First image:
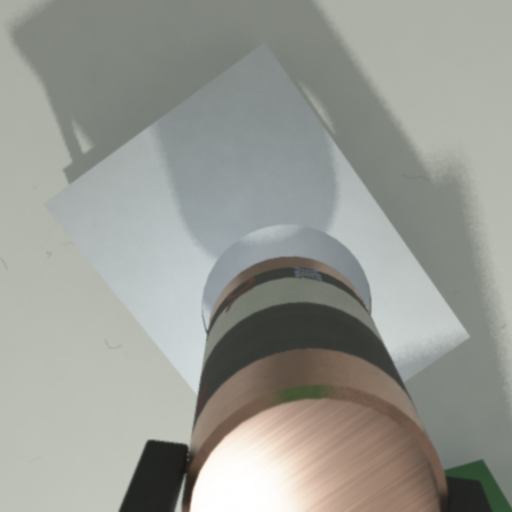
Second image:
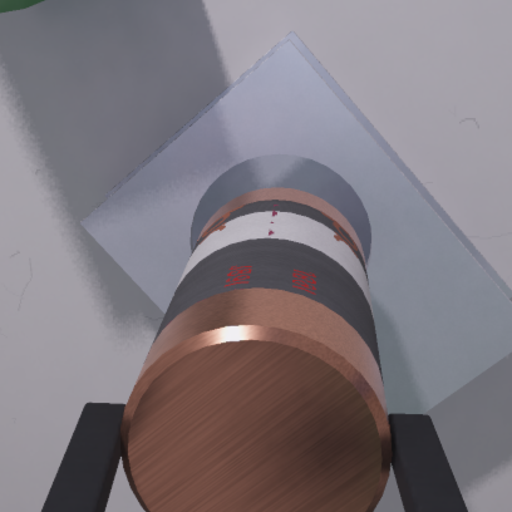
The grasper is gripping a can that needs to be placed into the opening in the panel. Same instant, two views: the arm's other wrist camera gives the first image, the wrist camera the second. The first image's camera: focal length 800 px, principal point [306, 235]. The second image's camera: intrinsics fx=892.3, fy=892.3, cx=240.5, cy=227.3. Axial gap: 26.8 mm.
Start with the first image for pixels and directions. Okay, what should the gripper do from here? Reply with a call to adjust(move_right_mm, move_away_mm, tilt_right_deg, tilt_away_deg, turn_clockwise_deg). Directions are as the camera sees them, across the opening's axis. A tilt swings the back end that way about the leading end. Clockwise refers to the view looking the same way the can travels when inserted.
adjust(0.6, -0.1, 0, 0, 0)
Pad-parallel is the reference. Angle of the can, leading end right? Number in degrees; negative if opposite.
-4
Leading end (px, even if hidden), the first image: [289, 333]
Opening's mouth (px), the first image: [287, 307]
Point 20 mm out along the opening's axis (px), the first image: [290, 325]
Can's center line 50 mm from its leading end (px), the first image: [298, 395]
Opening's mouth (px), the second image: [280, 243]
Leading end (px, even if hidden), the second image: [278, 269]
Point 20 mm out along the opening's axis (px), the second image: [277, 262]
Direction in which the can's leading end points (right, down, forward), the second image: [0.08, -0.29, 0.95]
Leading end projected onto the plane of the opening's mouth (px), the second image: [282, 242]
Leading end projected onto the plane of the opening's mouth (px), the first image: [285, 308]
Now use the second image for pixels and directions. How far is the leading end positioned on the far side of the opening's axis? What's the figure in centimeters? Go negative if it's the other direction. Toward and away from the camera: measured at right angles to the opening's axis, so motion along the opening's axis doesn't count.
-0.04
